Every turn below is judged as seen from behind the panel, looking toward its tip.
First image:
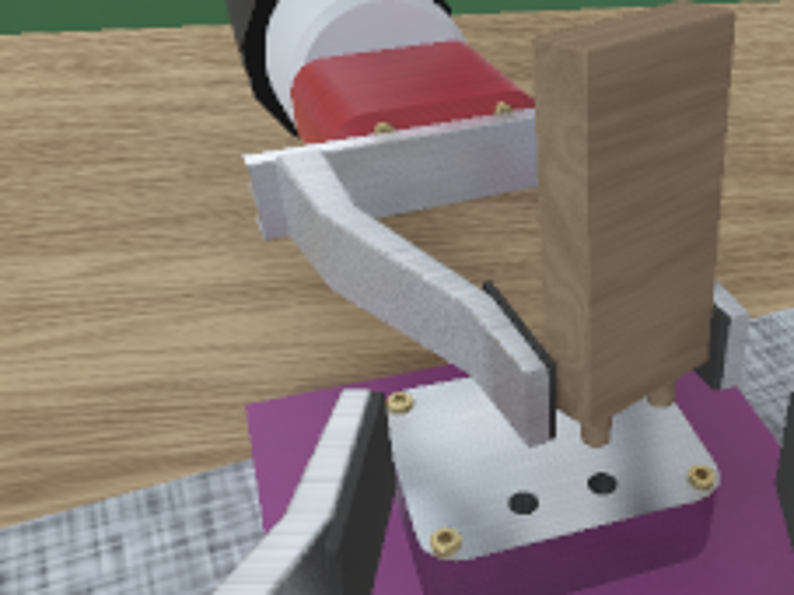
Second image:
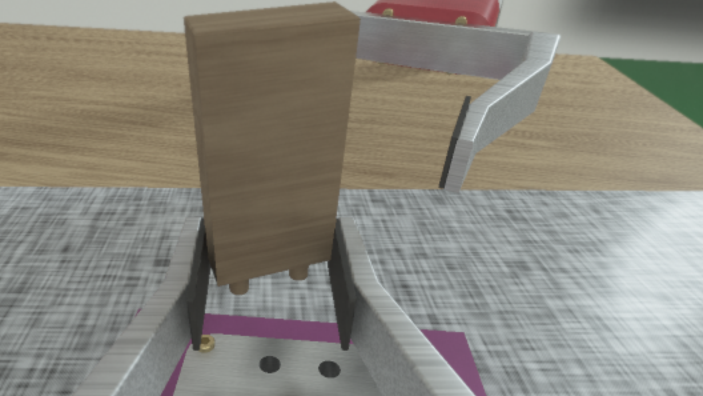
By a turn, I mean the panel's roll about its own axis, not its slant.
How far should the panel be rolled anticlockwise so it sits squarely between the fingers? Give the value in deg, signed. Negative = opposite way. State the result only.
-18
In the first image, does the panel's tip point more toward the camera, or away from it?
Away
